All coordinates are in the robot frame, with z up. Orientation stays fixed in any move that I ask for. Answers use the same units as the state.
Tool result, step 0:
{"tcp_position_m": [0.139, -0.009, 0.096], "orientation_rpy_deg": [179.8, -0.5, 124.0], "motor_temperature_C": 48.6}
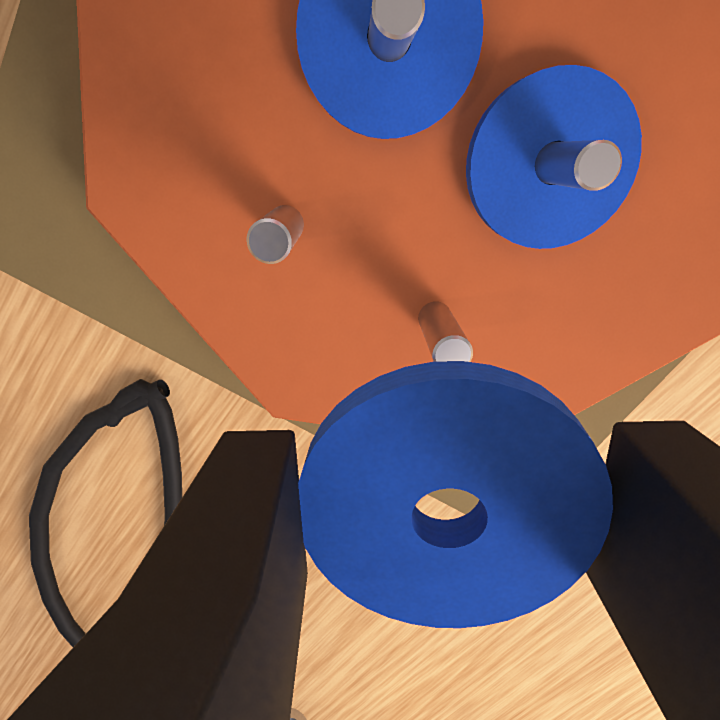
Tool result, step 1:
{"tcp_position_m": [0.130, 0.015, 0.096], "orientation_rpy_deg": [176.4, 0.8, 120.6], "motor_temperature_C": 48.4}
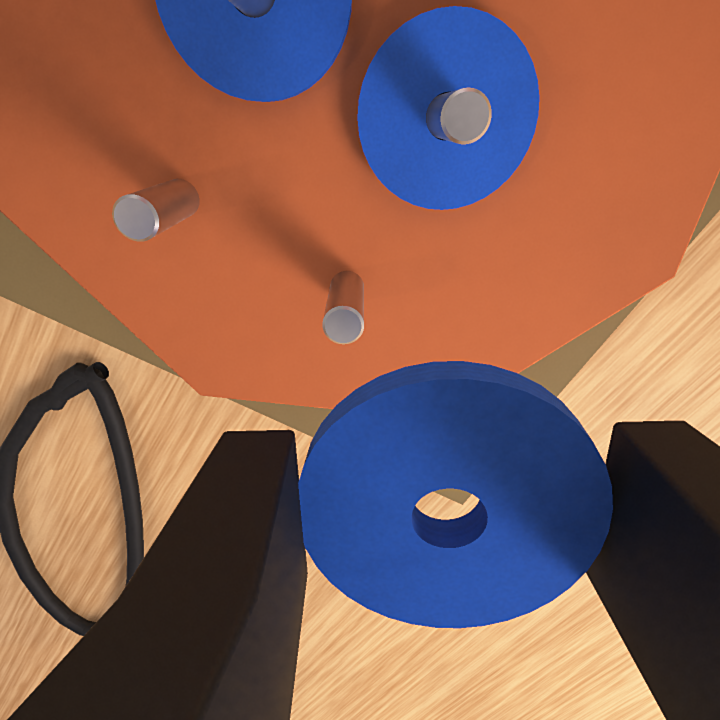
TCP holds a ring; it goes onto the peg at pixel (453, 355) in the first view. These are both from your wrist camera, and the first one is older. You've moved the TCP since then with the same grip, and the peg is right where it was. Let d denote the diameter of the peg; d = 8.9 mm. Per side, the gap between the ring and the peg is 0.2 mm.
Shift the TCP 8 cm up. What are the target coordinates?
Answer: [0.130, 0.015, 0.176]

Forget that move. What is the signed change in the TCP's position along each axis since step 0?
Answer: [-0.009, 0.024, 0.000]

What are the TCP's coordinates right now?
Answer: [0.130, 0.015, 0.096]
